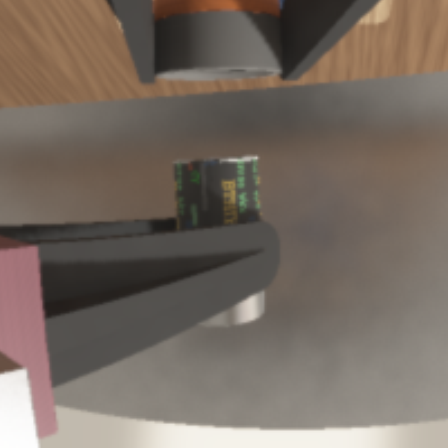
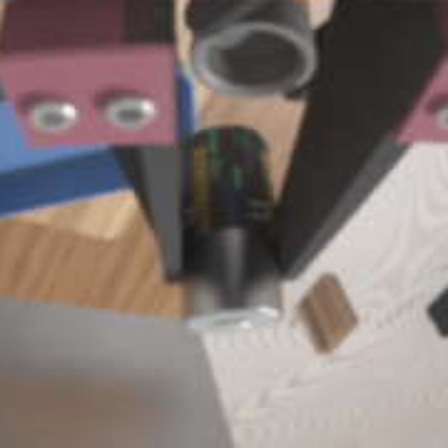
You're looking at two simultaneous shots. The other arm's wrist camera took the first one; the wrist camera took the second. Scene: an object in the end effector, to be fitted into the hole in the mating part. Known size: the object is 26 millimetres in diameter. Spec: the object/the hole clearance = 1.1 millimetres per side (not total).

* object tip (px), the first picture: [215, 158]
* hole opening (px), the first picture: [218, 75]
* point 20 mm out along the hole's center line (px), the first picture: [220, 144]
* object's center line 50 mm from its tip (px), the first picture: [223, 313]
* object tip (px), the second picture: [222, 148]
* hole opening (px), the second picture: [252, 65]
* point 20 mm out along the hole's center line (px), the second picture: [253, 122]
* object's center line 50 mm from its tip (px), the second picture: [233, 323]
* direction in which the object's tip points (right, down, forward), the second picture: [-0.02, -0.94, 0.35]
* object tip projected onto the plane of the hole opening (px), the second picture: [223, 76]
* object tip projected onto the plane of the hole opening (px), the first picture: [213, 78]

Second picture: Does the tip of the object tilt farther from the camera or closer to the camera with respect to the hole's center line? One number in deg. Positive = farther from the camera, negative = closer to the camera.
1

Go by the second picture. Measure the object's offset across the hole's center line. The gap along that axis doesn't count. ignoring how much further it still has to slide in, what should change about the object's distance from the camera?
make it closer

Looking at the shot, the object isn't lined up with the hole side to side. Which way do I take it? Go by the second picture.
Right

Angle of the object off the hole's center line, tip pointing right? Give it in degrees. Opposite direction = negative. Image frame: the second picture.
-5

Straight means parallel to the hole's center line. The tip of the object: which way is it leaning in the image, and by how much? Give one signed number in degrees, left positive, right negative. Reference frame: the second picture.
5°

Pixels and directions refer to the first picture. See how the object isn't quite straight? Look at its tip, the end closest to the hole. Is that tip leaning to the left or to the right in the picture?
Left

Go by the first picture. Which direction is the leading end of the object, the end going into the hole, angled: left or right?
left
